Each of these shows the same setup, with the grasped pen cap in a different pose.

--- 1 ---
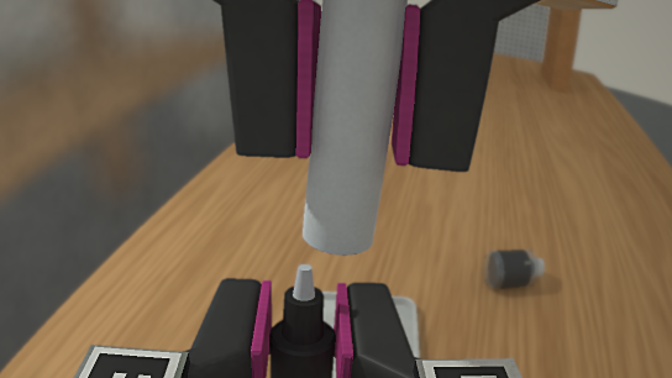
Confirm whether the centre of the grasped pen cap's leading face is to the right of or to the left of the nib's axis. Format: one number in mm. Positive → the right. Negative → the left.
5
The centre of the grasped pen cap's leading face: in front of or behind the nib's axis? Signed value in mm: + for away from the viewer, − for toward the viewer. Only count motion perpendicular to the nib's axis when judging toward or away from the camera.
-7
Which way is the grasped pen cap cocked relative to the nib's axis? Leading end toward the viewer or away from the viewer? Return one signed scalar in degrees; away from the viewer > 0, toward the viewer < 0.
3.1
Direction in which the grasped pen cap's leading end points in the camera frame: [-0.07, 0.84, 0.54]

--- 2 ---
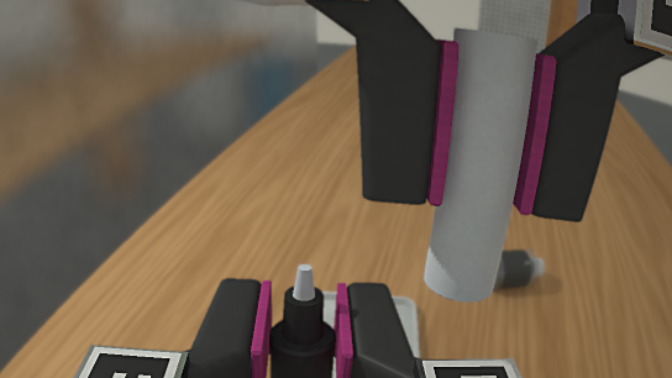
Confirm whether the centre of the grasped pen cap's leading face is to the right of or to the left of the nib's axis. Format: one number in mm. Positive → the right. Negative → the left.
27
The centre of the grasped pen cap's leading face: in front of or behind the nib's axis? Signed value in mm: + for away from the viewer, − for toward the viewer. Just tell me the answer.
-9
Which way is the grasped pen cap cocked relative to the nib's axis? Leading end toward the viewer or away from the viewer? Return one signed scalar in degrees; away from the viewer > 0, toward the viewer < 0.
0.0
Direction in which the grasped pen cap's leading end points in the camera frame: [-0.01, 0.87, 0.49]

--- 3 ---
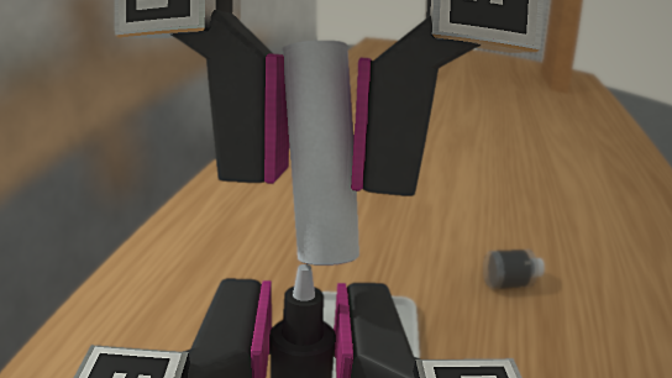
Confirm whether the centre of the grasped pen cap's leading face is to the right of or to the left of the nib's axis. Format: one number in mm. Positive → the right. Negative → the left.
4
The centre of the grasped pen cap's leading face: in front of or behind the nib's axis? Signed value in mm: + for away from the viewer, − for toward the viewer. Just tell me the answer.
1
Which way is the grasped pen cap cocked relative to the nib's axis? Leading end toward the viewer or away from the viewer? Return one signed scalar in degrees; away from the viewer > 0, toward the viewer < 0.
-13.0
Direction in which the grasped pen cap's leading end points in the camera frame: [0.07, 0.96, 0.28]

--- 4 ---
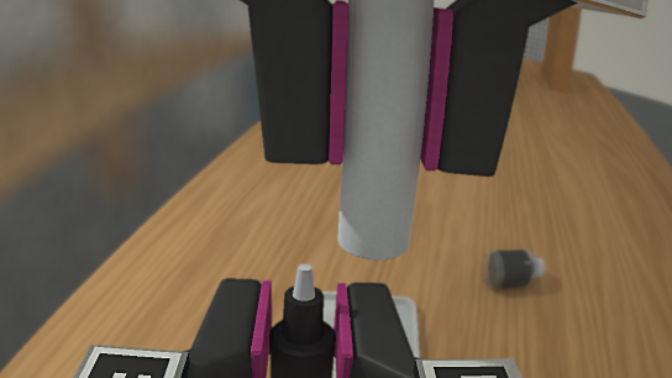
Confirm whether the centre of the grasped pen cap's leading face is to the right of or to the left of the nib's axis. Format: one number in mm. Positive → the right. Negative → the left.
11
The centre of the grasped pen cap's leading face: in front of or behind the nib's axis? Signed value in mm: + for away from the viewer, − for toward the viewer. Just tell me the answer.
-7
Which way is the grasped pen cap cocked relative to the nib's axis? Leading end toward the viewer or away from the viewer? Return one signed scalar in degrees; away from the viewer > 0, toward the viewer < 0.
3.8
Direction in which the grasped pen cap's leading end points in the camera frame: [0.00, 0.84, 0.55]

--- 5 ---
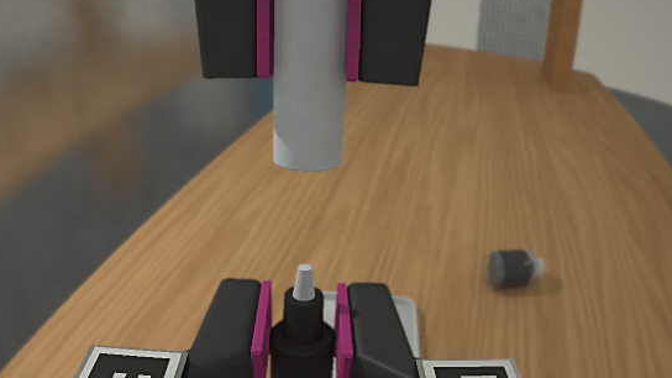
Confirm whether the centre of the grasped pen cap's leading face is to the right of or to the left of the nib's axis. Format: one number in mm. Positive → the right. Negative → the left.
0
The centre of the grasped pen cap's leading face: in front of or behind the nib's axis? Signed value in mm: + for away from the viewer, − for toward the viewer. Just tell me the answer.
0
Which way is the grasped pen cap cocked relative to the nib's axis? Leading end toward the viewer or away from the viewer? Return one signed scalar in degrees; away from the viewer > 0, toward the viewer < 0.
0.0
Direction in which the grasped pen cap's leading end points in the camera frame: [-0.01, 0.87, 0.49]

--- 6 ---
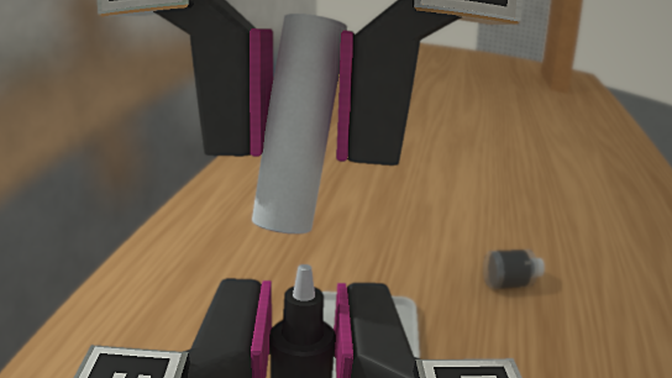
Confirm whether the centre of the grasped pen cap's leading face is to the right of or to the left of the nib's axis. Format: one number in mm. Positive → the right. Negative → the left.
-4
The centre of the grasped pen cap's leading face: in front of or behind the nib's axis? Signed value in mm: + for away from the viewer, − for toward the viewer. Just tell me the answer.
5
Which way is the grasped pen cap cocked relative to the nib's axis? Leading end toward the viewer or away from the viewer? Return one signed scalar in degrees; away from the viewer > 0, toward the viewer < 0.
-9.9
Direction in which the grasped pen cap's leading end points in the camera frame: [-0.16, 0.93, 0.33]
